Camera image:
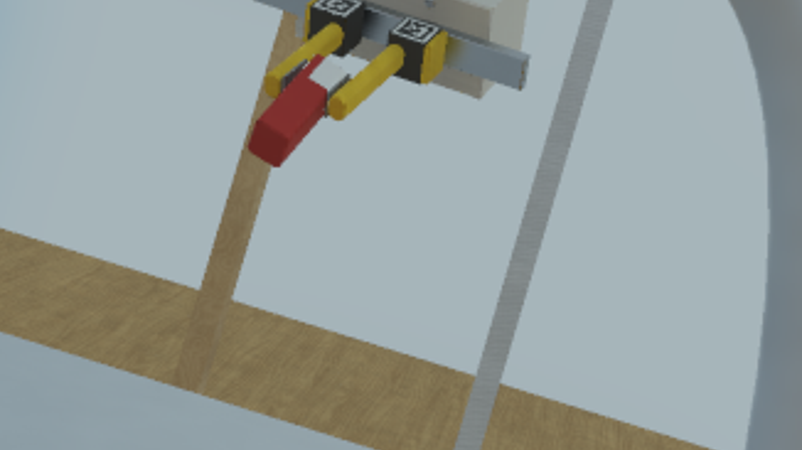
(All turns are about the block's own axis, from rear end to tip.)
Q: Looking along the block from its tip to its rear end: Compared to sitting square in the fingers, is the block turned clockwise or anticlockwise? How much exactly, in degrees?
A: Clockwise, 17°
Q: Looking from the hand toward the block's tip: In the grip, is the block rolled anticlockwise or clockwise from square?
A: Anticlockwise
